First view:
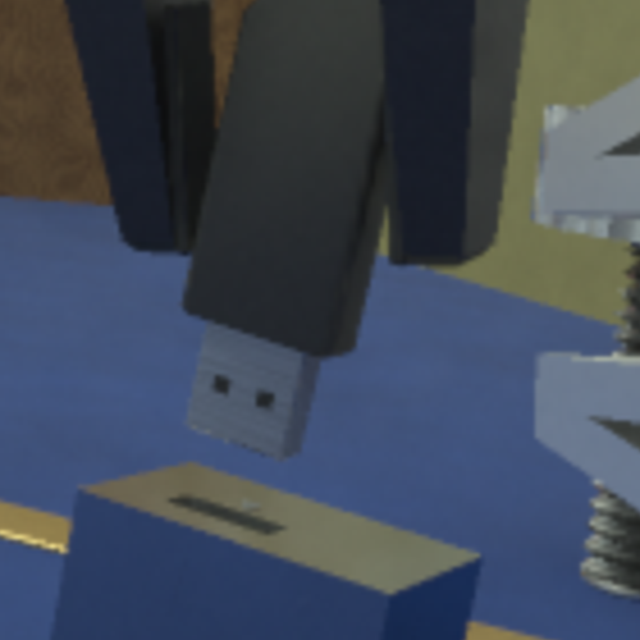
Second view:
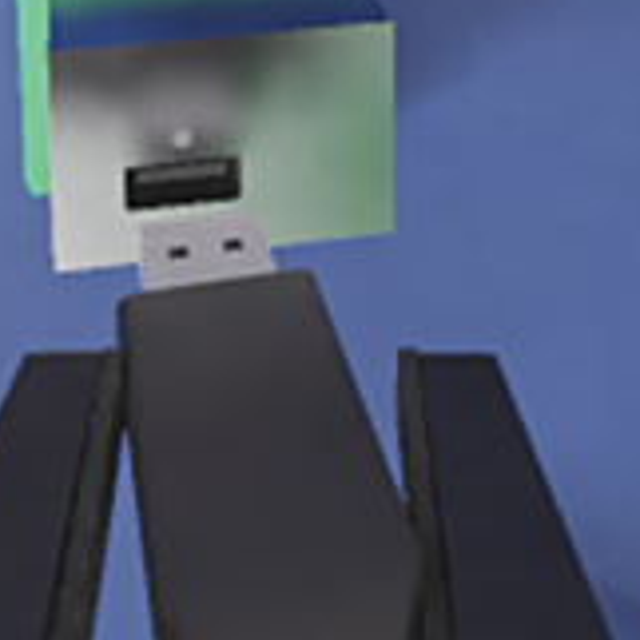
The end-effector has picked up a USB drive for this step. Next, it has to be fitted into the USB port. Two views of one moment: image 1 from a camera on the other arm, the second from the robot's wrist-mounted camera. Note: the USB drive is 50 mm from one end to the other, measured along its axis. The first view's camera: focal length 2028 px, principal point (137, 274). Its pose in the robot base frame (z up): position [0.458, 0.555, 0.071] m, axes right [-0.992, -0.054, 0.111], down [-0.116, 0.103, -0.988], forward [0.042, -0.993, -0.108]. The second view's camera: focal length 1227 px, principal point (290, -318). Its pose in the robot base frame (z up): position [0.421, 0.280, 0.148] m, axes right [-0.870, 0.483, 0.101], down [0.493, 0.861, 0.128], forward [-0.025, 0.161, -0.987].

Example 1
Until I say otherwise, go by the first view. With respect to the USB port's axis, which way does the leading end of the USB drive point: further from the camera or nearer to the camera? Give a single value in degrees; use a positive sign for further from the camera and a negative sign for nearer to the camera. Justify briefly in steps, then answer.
If it were straight, the USB drive would be seen about 77° from end-on
It's seen about 75° from end-on
Its rear end leans 77 - 75 = 2° nearer to the camera, so its leading end points further from the camera
Answer: 2
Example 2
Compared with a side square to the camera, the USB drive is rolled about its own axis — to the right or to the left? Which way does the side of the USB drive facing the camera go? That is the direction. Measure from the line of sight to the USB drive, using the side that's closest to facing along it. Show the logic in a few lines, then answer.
Across its leading end, its midline runs from (194, 423) to (291, 458)
Square to the camera, that would run from (186, 428) to (297, 453)
So it's rolled about 26° to the left
Answer: left
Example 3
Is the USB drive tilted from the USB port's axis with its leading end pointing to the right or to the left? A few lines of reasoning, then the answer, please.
Leading end at (242, 440)
30 mm back along its center line: (302, 165)
If it were straight, that would be at (295, 162)
The difference has a component of 7.9 px to the right
At about 9.71 px/mm, that's 7.9 / 9.71 = 0.8 mm
Its rear end leans asin(0.8 / 30) = 2° that way, so its leading end points to the left
Answer: left
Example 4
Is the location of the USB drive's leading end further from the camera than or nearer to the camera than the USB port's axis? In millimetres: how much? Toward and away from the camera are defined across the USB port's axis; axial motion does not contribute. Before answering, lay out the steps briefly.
The first view: leading end at (242, 440), USB port at (226, 514)
The second view: leading end at (197, 235), USB port at (183, 184)
Let g be the gap along the axis, d the offset away from the first view's camera, and s the offset to the right in the first view
s ≈ 0.2 mm
In the first view it looks 7.9 mm out along the axis: 0.97 g + 0.25 d = 7.9
In the second view it looks 5.0 mm out along the axis: 0.5 g - 0.82 d - 0.28 s = 5.0
Solving: g = 8.4 mm, d = -1.0 mm
Answer: nearer, 1.0 mm
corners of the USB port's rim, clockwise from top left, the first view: (163, 500), (187, 494), (289, 528), (266, 535)
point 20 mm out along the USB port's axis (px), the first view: (260, 333)
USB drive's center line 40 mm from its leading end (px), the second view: (282, 573)
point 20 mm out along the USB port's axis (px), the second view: (203, 298)
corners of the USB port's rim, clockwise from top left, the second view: (122, 167), (241, 155), (242, 200), (124, 213)
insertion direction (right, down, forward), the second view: [-0.18, -0.13, 0.98]
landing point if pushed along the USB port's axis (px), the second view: (189, 191)
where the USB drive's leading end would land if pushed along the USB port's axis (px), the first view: (227, 517)
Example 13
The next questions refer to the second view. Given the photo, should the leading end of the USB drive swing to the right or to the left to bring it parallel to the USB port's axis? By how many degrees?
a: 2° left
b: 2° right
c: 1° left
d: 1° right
b
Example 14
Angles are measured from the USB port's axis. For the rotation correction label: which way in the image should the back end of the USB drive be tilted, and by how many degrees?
Left, 2°
